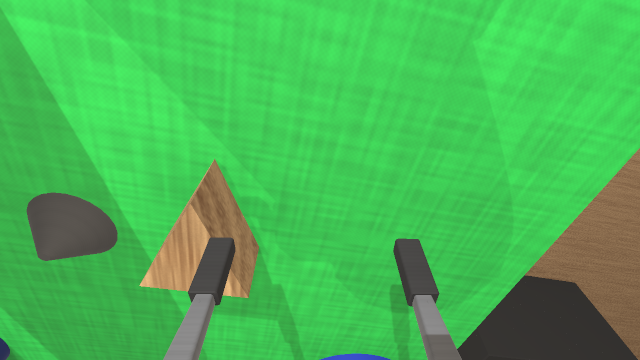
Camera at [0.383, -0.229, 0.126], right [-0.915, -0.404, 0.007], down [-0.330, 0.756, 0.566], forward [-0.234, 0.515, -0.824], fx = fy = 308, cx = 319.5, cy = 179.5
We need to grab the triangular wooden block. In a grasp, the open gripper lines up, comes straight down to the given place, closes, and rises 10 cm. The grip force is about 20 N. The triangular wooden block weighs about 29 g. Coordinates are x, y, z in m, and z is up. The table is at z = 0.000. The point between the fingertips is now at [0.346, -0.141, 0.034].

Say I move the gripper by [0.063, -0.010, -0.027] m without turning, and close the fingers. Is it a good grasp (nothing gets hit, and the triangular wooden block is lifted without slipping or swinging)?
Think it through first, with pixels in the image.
Open fingertips: [110, 141] and [267, 142]
Their height above the table: 0.008 m
Way in: clear.
Between the pads: nothing. They close 0.010 m to the side of it.
Answer: No.

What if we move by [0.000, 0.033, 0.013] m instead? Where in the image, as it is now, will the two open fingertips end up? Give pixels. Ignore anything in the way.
[209, 313] and [360, 313]

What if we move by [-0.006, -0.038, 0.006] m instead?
[278, 189] and [470, 190]

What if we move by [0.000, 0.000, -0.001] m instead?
[235, 242] and [393, 243]

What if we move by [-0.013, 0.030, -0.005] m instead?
[247, 282] and [382, 283]
